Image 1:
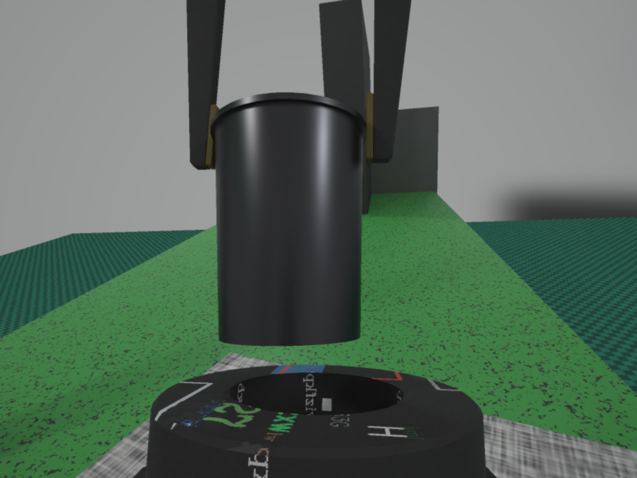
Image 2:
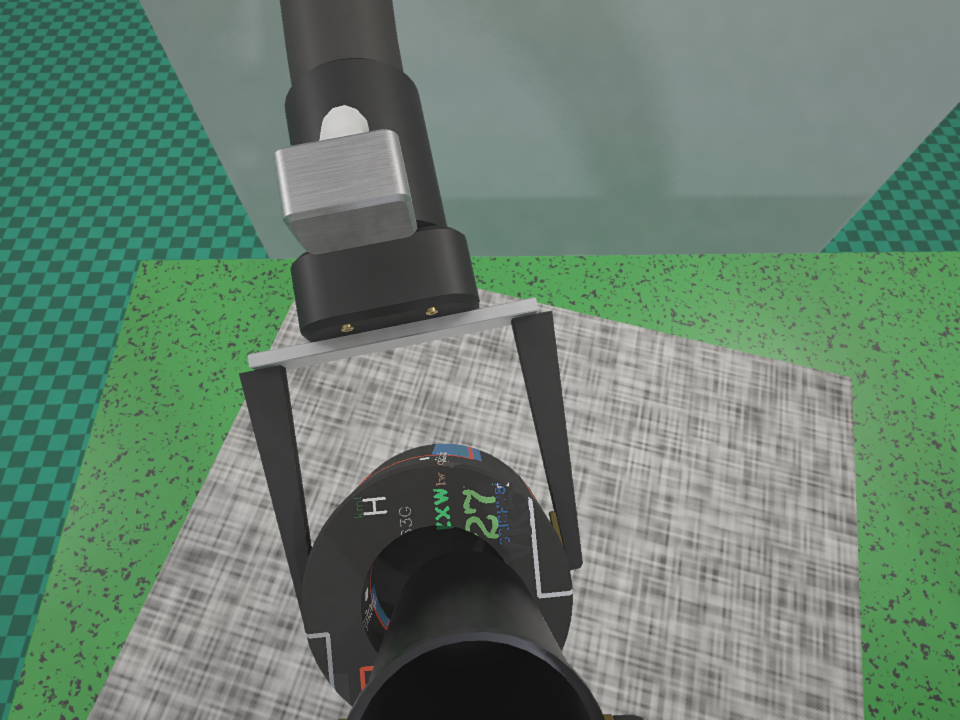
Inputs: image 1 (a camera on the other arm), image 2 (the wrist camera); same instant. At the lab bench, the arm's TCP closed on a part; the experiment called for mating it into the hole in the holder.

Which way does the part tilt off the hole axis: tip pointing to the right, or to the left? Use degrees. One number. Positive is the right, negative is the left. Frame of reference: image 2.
-2
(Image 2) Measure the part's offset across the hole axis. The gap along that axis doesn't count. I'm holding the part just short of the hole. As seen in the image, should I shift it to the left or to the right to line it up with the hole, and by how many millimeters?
To the left, 9 mm
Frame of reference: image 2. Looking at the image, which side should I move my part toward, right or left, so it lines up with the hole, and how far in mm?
Left, 9 mm
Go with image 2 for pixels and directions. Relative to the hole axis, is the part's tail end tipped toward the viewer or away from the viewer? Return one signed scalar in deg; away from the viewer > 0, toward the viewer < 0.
-1
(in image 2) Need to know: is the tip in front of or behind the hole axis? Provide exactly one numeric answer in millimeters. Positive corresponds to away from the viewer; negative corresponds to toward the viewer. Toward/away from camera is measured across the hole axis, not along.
-1
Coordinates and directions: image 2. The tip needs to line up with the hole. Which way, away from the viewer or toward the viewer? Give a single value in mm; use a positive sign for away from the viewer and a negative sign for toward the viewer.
1
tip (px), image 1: (290, 336)
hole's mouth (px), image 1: (316, 388)
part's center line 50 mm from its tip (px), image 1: (290, 189)
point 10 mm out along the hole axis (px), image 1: (316, 356)
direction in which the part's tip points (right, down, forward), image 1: [0.01, 0.99, -0.15]
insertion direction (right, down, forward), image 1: [-0.02, 0.99, -0.16]
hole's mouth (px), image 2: (438, 603)
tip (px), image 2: (464, 622)
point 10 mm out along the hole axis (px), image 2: (437, 615)
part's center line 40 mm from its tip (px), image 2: (469, 690)
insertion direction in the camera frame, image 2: [-0.02, 0.03, 1.00]
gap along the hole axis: 16 mm
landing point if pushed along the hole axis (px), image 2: (464, 603)
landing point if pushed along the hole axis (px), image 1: (289, 387)
